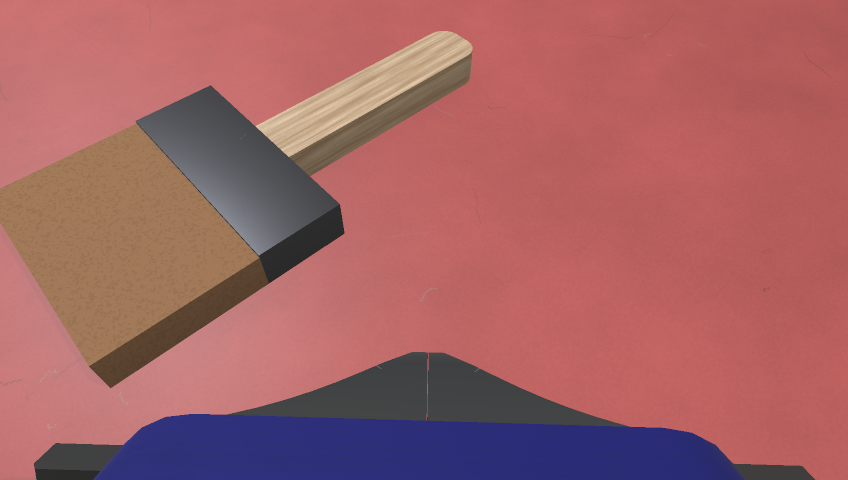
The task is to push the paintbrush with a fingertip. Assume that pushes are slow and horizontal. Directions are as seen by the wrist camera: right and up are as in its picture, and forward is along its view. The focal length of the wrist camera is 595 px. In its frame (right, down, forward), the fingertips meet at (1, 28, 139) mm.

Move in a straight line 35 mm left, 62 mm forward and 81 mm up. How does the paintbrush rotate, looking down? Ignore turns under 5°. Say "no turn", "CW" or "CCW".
CCW

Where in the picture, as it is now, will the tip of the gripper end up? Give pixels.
(324, 82)

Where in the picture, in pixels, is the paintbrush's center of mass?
(238, 175)

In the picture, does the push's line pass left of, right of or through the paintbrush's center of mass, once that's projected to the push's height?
Right of it

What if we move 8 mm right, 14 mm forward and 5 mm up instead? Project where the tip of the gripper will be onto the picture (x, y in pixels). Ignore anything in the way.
(459, 329)
